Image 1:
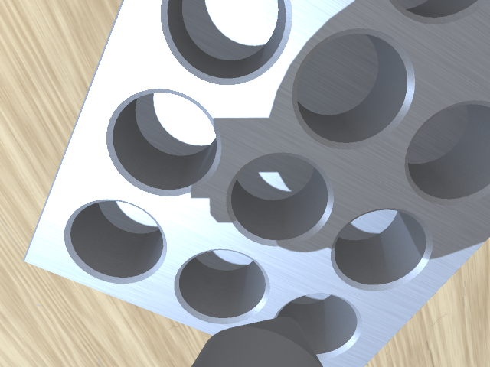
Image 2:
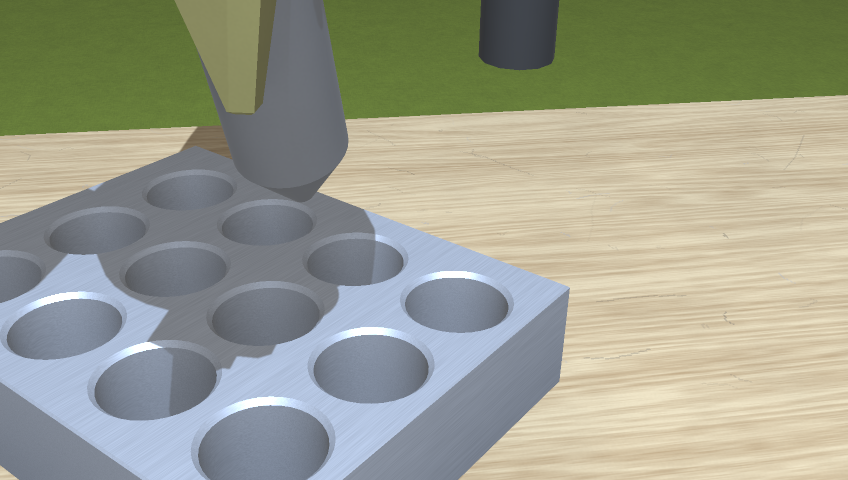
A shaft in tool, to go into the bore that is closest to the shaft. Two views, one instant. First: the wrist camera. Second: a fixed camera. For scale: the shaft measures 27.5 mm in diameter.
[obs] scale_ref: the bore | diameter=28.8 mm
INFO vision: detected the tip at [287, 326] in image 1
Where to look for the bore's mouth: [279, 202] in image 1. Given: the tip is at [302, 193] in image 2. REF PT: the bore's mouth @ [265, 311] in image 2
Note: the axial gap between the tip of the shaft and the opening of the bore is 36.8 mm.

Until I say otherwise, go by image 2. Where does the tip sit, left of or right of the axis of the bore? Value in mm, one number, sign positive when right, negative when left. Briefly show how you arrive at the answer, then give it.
Tip at [302, 193], bore at [265, 311]
Gap along the axis ≈ 36.8 mm
Pushed straight in, it lands at [308, 316]
Its miss has a component of 42.2 px right
Scale that way ≈ 3.76 px/mm
Offset = 42.2 / 3.76 = 11.2 mm
=> +11.2

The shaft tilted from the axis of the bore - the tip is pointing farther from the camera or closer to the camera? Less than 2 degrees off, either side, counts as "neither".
Farther

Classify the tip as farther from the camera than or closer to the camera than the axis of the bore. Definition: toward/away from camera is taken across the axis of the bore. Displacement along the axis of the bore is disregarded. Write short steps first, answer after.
Image 2: tip at [302, 193], bore at [265, 311]
Image 1: tip at [287, 326], bore at [279, 202]
Let g be the gap along the axis, d the offset away from image 2's camera, and s the offset to the right in image 2
s ≈ 11.2 mm
In image 2 it looks 28.4 mm out along the axis: 0.84 g + 0.55 d - 0.01 s = 28.4
In image 1 it looks -2.5 mm across the axis (right is positive): 0.99 d + 0.14 s = -2.5
Solving: g = 36.6 mm, d = -4.1 mm
=> Closer
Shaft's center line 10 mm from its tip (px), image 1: [274, 359]
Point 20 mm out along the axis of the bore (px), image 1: [285, 241]
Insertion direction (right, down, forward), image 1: [0.00, -0.45, 0.90]
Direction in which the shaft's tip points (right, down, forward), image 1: [0.36, -0.38, 0.85]
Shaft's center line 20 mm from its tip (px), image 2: [287, 134]
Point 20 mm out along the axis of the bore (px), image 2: [261, 247]
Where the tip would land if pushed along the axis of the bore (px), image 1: [276, 236]
